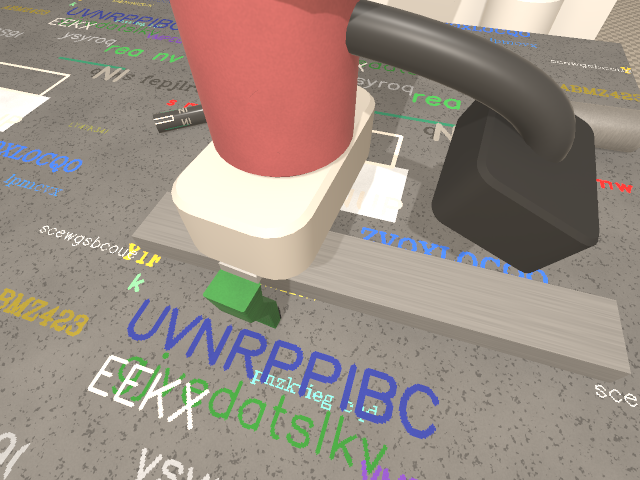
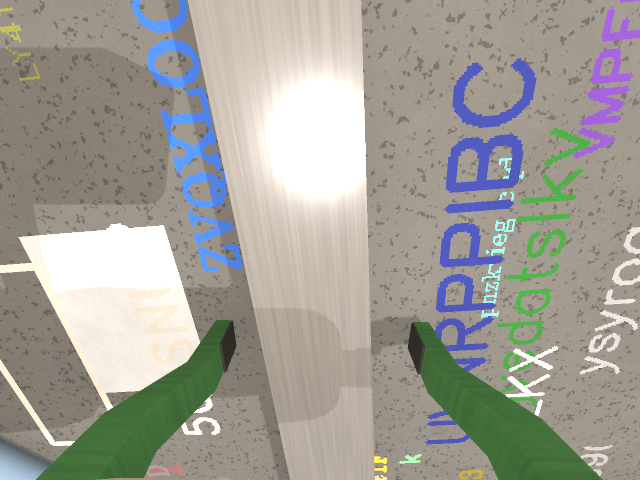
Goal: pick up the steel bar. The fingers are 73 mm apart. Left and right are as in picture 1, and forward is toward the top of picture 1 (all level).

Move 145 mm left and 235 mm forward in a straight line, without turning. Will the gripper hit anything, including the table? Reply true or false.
true
